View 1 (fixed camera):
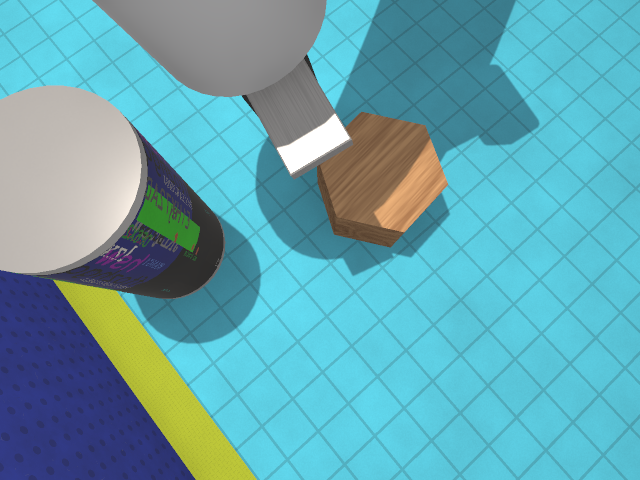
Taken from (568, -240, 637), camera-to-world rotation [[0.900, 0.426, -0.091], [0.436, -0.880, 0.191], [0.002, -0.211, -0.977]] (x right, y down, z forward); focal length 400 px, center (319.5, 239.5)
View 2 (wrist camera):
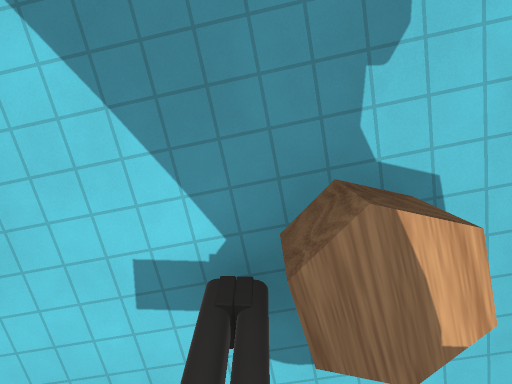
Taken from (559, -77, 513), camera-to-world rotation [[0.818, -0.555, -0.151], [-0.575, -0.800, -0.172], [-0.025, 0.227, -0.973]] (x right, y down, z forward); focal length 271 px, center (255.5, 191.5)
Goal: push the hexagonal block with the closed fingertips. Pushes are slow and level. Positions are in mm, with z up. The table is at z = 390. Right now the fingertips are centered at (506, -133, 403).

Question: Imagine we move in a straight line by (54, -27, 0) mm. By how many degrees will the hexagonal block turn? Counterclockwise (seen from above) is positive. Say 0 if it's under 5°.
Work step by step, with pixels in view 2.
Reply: The push goes from (237, 297) to (369, 281).
In view 2, it goes mostly right.
The center of mass is at (369, 271). Projected to the push's height, it's at (362, 262).
The push's line passes below the center of mass.
Pushing right, below the center of mass, turns it counterclockwise.
Answer: 30
